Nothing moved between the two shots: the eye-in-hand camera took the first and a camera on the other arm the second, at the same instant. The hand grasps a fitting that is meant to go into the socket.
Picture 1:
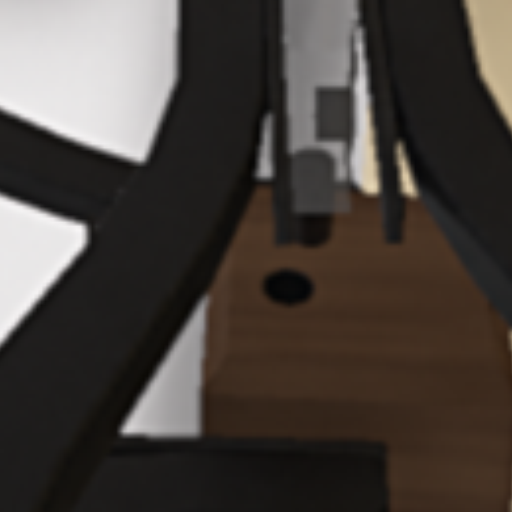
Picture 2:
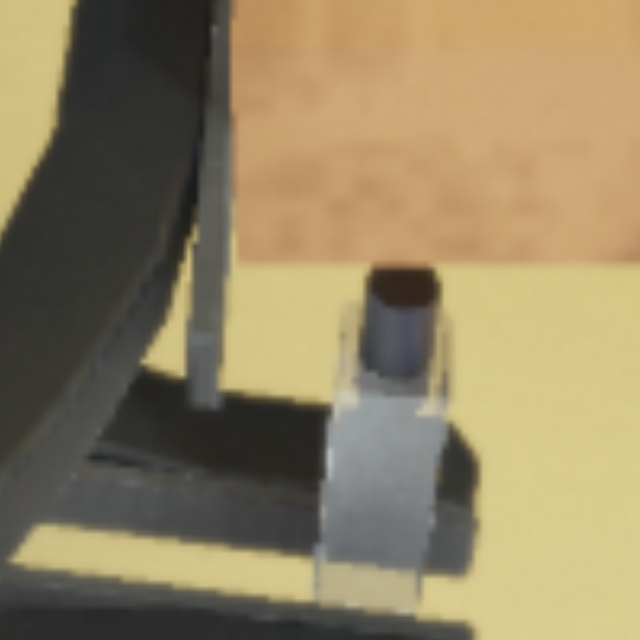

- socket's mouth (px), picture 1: [288, 287]
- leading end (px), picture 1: [309, 231]
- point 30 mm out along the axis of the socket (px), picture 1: [299, 31]
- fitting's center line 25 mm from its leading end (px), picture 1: [319, 23]
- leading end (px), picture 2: [403, 282]
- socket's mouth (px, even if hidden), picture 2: [459, 185]
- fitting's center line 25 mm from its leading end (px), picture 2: [368, 569]
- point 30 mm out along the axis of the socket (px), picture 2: [453, 544]
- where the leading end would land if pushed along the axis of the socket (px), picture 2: [404, 162]
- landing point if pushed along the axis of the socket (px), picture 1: [305, 309]

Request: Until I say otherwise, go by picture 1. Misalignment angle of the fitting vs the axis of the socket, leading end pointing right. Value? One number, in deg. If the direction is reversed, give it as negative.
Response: 0

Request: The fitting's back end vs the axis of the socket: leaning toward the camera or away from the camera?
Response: toward

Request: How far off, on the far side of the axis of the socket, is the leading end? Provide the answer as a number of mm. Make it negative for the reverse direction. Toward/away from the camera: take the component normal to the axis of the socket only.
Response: -3.1

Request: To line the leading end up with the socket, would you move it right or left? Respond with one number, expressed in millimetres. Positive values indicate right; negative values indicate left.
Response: -1.9

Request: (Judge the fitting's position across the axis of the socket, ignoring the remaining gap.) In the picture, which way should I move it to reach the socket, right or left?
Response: left

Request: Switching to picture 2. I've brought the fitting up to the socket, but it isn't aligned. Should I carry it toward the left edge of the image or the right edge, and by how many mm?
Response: The right edge, 3.2 mm

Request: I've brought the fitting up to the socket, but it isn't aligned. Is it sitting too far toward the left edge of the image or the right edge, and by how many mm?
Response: The left edge, 3.2 mm
